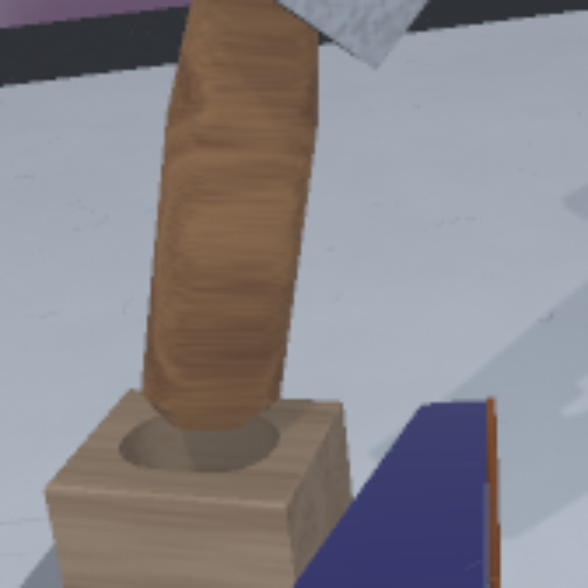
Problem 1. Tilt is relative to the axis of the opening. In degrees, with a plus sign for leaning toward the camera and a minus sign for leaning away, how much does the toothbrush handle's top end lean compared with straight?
+3°
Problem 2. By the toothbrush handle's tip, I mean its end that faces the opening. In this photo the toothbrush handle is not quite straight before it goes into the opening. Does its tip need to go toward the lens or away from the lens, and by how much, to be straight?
Toward the lens, 3°
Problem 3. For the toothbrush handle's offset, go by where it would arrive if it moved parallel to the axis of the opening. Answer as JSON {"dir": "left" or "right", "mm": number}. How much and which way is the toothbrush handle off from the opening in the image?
{"dir": "right", "mm": 1.5}
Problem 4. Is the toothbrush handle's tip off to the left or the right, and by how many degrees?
The left, 13°
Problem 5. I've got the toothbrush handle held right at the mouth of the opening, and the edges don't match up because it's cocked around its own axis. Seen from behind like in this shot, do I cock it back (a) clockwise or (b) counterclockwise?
a
